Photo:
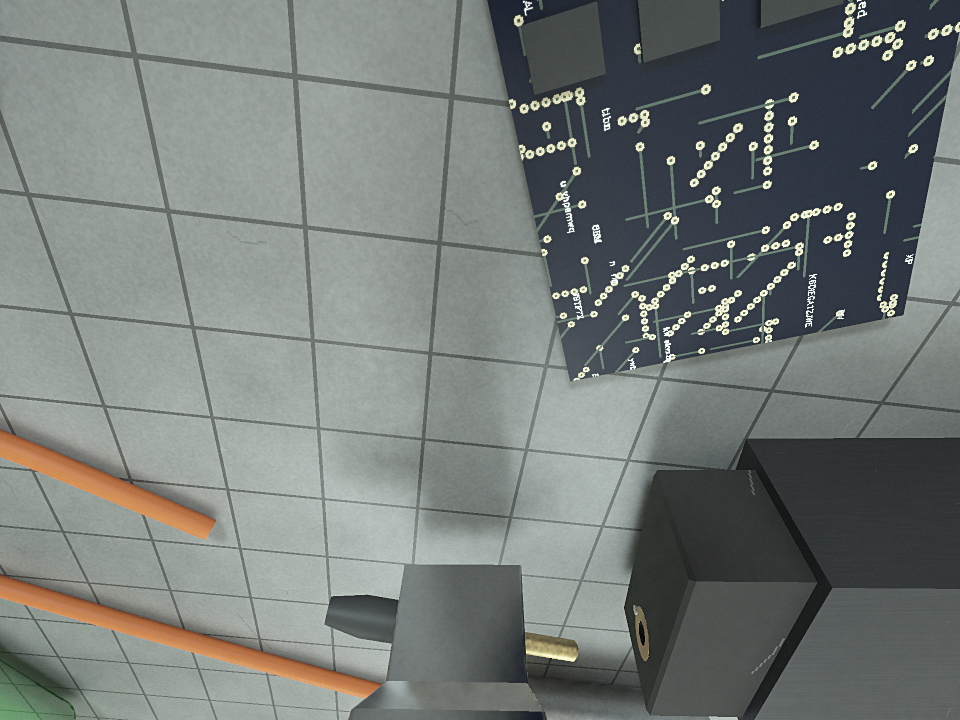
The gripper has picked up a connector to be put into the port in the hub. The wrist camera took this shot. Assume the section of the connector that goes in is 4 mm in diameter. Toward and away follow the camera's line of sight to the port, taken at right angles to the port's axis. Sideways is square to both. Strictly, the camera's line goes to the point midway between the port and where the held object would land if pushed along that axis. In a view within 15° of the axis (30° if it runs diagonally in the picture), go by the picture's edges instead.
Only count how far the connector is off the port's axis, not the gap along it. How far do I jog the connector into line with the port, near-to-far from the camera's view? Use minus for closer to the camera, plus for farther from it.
+1.5 mm
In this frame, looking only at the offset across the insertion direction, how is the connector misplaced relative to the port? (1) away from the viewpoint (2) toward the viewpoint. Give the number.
2
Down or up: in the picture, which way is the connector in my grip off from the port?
down
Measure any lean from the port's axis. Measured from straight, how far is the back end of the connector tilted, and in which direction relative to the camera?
14°, toward the camera
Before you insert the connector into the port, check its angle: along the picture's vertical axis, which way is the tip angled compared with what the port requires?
Down
